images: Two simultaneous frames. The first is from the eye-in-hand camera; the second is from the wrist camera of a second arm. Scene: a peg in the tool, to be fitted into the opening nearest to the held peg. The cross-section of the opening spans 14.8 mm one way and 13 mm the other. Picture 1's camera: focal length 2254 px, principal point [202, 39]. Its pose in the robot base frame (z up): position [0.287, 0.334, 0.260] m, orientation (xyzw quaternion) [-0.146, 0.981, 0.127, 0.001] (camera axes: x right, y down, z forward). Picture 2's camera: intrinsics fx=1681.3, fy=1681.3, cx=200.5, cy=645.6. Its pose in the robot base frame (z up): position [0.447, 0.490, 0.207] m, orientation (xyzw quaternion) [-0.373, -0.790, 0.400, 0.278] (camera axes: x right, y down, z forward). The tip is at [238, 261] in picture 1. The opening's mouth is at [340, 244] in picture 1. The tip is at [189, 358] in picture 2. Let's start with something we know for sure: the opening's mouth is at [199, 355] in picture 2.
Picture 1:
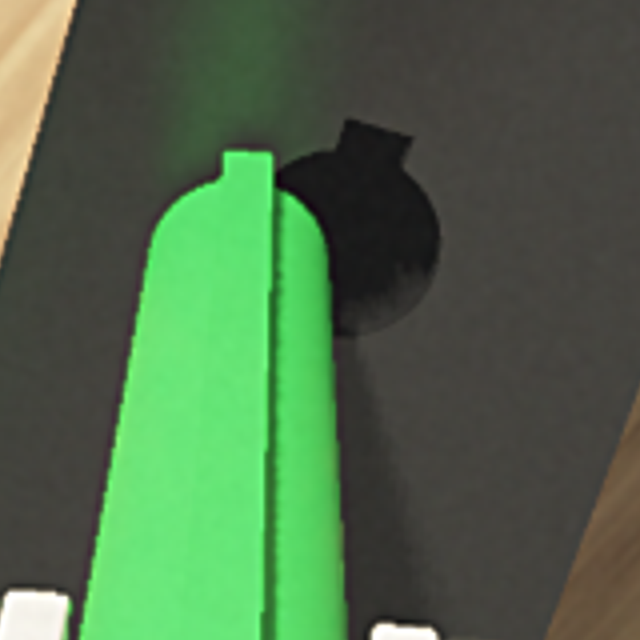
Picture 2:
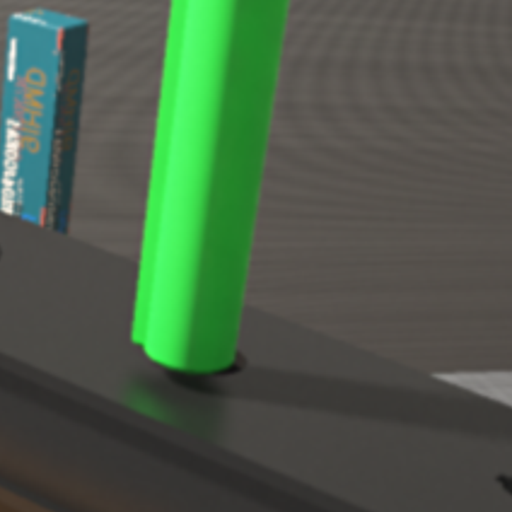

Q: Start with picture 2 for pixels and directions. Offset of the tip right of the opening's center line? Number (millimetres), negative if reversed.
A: -1.2

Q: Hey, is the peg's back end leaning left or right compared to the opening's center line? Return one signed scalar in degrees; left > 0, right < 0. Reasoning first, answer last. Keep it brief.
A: Tip at [189, 358]
30 mm back along its center line: [222, 122]
If it were straight, that would be at [224, 123]
The difference has a component of 2.1 px left
At about 8.42 px/mm, that's 2.1 / 8.42 = 0.2 mm
Its back end leans asin(0.2 / 30) = 0° that way
So: 0

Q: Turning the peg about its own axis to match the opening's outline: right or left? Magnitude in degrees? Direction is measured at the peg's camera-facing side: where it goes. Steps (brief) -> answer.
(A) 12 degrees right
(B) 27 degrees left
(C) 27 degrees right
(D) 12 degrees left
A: Across its tip, its midline runs from [148, 346] to [230, 370]
Matched to the opening, that would run from [152, 343] to [226, 372]
So it's rolled about 12° right
So: D

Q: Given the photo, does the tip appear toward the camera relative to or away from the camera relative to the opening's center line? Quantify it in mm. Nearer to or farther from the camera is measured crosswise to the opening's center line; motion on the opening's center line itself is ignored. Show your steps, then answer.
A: Picture 2: tip at [189, 358], opening at [199, 355]
Picture 1: tip at [238, 261], opening at [340, 244]
Let g be the gap along the axis, d the offset away from picture 2's camera, and s the offset to the right in picture 2
s ≈ -1.2 mm
In picture 2 it looks -0.5 mm out along the axis: 0.93 g + 0.37 d = -0.5
In picture 1 it looks -6.6 mm across the axis (right is positive): 0.98 d + 0.2 s = -6.6
Solving: g = 2.0 mm, d = -6.5 mm
So: 6.5 mm toward
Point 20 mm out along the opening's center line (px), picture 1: [347, 365]
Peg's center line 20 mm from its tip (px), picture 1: [230, 383]
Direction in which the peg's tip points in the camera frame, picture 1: [0.04, -0.24, 0.97]
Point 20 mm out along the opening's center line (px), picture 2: [221, 207]
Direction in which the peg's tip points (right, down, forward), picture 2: [-0.13, 0.84, 0.52]
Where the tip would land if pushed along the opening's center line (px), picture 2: [187, 373]
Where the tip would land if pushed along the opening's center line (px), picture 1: [239, 250]
